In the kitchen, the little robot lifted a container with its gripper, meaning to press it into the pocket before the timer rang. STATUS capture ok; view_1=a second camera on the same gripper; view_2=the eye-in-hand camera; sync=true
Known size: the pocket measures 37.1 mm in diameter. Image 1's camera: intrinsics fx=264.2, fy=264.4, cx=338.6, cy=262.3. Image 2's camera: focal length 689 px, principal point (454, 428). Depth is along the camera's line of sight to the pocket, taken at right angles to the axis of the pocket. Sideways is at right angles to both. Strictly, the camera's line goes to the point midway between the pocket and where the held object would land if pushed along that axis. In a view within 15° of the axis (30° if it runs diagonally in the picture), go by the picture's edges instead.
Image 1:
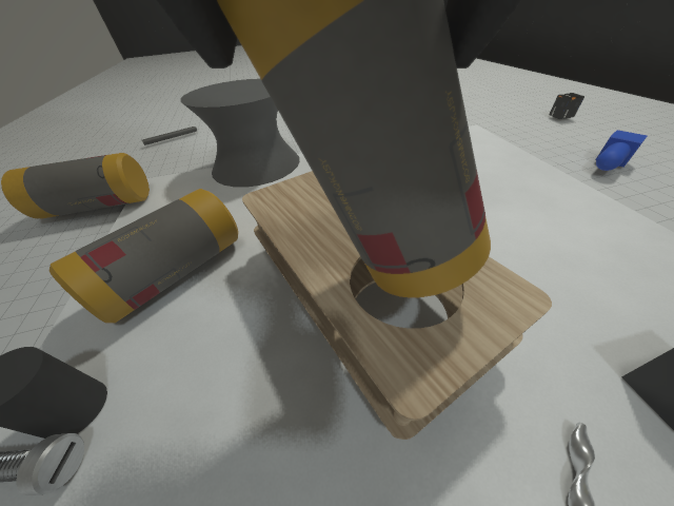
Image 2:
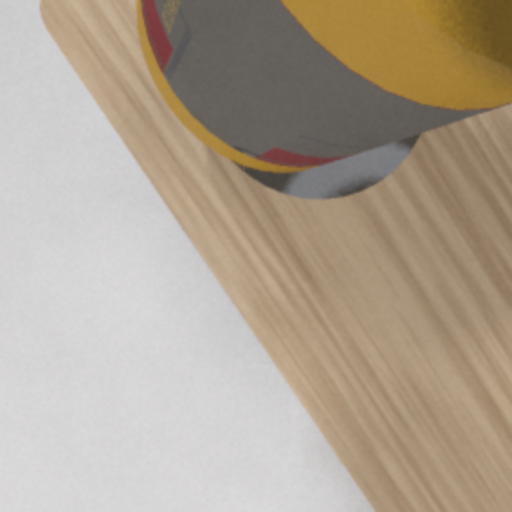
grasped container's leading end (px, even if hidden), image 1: (427, 257)
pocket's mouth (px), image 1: (404, 279)
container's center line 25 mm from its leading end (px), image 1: (399, 186)
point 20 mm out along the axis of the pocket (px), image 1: (413, 232)
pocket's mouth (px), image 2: (315, 79)
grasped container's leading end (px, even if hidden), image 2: (267, 45)
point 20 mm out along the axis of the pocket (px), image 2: (294, 18)
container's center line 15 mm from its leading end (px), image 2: (294, 16)
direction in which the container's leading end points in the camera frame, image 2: [-0.45, -0.23, 0.86]
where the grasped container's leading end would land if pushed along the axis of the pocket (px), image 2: (281, 74)
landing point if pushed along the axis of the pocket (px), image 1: (421, 280)
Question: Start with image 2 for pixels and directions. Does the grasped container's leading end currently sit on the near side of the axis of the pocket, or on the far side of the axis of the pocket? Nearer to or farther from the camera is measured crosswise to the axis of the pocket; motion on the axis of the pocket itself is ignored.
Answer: far side
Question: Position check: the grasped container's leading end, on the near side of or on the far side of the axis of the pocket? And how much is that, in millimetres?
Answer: 2.6 mm to the far side
